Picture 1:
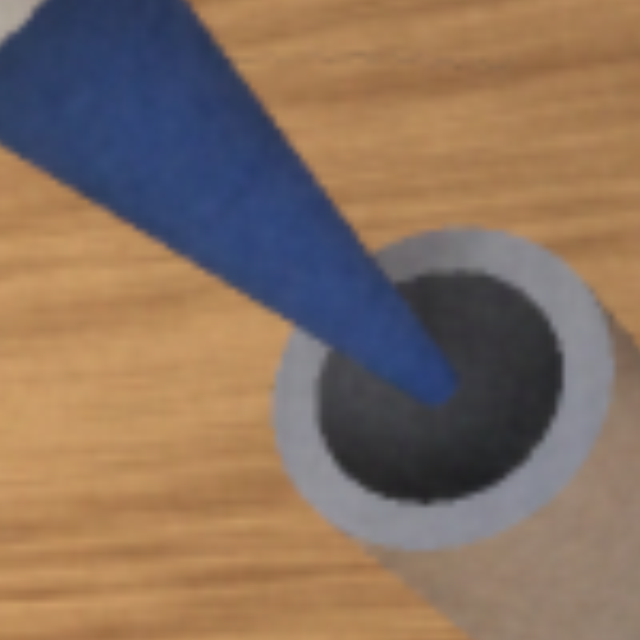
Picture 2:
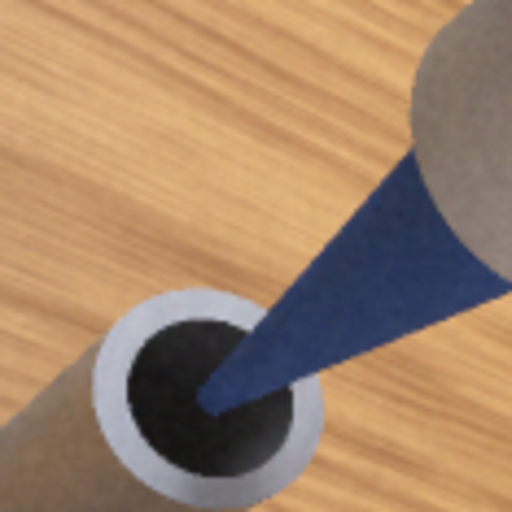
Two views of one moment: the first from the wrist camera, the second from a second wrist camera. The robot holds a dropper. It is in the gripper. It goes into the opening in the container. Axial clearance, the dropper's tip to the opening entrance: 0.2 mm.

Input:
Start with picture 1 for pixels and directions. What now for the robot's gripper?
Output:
It's lined up and straight, so guide it straight in.
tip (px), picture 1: (434, 382)
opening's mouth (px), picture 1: (436, 385)
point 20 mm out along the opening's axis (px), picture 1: (272, 225)
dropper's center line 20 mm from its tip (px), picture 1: (264, 227)
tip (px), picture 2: (213, 398)
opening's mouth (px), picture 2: (212, 397)
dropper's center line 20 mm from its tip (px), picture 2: (322, 321)
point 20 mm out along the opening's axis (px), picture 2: (317, 321)
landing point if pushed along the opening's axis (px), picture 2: (213, 399)
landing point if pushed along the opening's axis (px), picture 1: (435, 384)
